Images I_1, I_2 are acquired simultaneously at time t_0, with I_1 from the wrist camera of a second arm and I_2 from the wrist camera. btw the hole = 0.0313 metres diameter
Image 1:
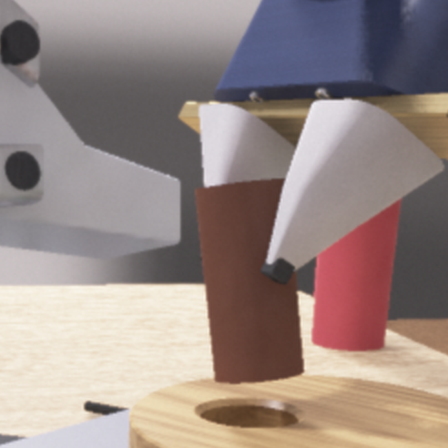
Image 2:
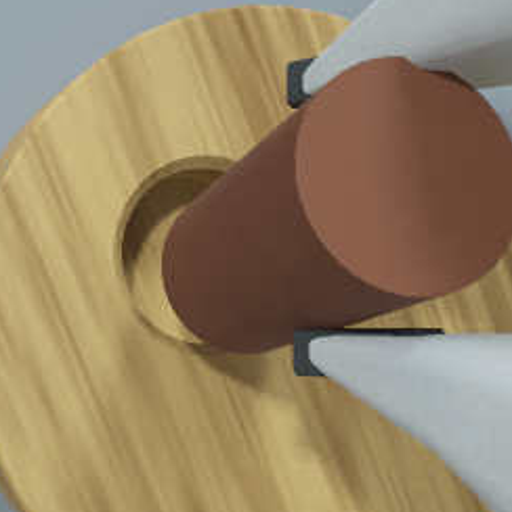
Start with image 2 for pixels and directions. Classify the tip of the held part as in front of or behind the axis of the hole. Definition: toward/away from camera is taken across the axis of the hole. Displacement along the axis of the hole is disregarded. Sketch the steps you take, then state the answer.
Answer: Image 2: tip at [243, 270], hole at [210, 255]
Image 1: tip at [259, 375], hole at [249, 412]
Let g be the gap along the axis, d the offset away from image 2's camera, and s the offset downward in image 2
s ≈ 3.1 mm
In image 2 it looks 5.1 mm out along the axis: 0.37 g + 0.93 d - 0.02 s = 5.1
In image 1 it looks 11.4 mm out along the axis: 0.96 g + 0.17 d - 0.21 s = 11.4
Solving: g = 12.4 mm, d = 0.6 mm
=> behind
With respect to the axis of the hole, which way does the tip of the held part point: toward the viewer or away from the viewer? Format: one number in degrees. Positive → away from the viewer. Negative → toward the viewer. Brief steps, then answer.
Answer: Tip at [243, 270]
50 mm back along its center line: [381, 191]
If it were straight, that would be at [412, 255]
The difference has a component of 20.2 px toward the viewer
At about 7.32 px/mm, that's 20.2 / 7.32 = 2.8 mm
Its rear end leans asin(2.8 / 50) = 3° that way, so its tip points away from the viewer
=> 3
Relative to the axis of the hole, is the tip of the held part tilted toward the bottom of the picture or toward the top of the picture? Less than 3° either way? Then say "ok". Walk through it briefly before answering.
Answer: Tip at [243, 270]
50 mm back along its center line: [381, 191]
If it were straight, that would be at [412, 255]
The difference has a component of 66.9 px toward the top of the picture
At about 8.41 px/mm, that's 66.9 / 8.41 = 8.0 mm
Its rear end leans asin(8.0 / 50) = 9° that way, so its tip points toward the bottom of the picture
=> down
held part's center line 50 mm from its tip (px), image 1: [243, 210]
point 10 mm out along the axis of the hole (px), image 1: [251, 381]
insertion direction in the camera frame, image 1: [-0.03, 0.95, 0.30]
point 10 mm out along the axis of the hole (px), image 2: [232, 252]
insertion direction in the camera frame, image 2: [-0.34, 0.03, 0.94]
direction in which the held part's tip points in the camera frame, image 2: [-0.27, 0.18, 0.95]
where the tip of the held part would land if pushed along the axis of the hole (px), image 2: [215, 272]
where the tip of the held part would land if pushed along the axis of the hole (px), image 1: [257, 414]
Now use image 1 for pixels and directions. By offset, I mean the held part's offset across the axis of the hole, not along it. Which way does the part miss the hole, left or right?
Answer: right
